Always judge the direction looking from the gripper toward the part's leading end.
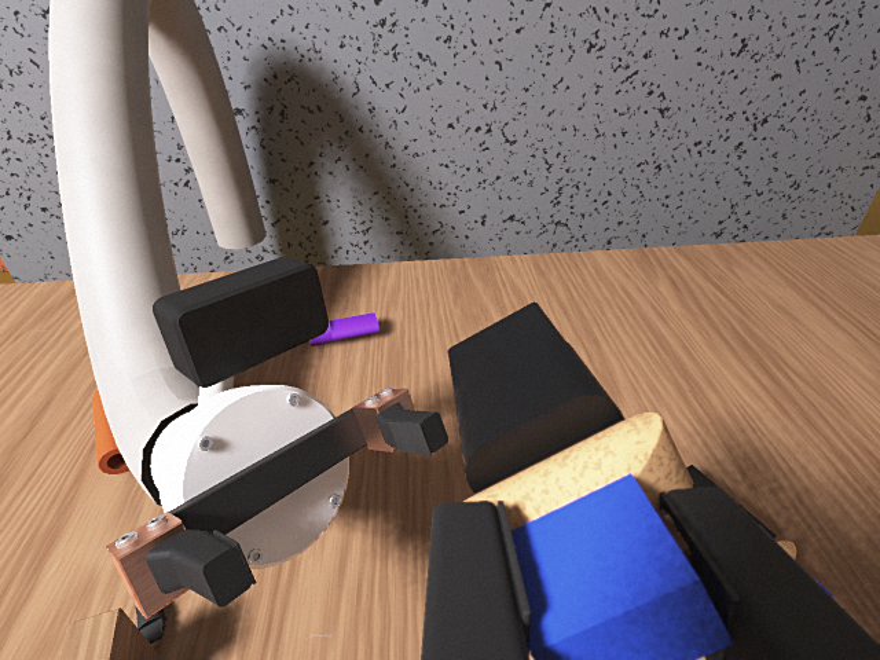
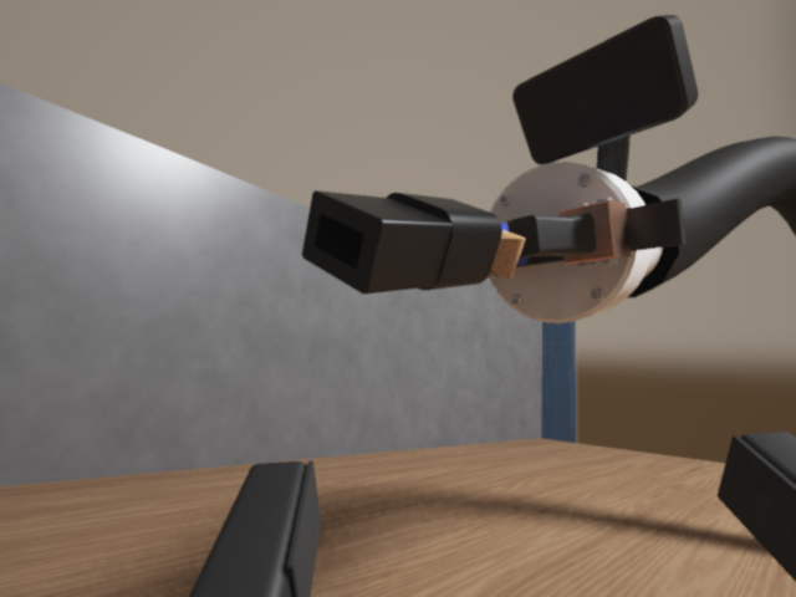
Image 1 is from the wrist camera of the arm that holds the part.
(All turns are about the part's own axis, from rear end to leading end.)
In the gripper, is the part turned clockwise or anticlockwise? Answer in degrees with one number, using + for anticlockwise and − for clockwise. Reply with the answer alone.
28
